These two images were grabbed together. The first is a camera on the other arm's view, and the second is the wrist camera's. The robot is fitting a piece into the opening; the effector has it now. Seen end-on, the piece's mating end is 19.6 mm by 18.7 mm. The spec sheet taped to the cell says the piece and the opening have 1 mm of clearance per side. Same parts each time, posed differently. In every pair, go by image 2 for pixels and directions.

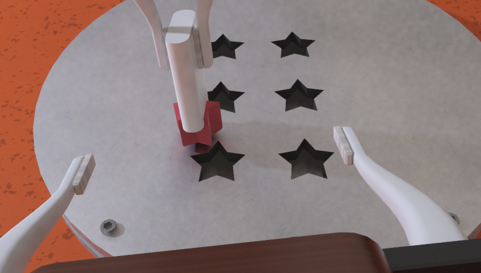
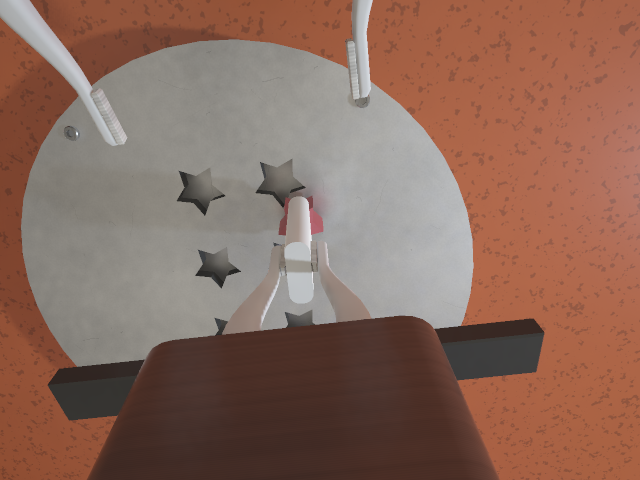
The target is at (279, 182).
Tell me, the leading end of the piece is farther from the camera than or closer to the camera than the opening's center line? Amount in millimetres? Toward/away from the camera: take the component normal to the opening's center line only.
farther, 9.8 mm
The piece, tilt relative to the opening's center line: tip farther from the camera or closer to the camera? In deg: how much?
closer, 5°
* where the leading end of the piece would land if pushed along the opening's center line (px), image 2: (300, 211)
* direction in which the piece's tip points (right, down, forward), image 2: [-0.03, -0.47, 0.88]
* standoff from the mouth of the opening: 1.8 mm

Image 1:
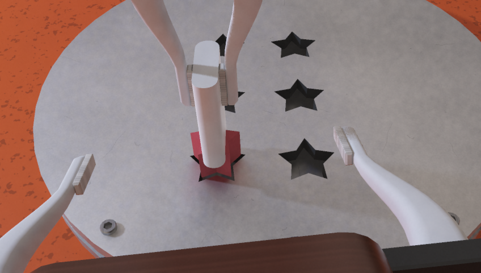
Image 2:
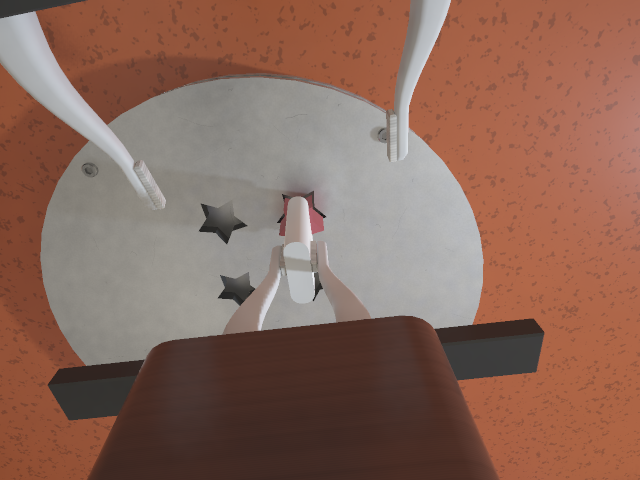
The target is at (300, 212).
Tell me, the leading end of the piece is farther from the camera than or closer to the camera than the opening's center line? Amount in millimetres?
0.0 mm
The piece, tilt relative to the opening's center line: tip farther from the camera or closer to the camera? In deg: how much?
0°
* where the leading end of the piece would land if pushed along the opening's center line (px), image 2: (300, 212)
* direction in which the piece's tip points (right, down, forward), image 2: [-0.03, -0.47, 0.88]
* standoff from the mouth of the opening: 0.2 mm
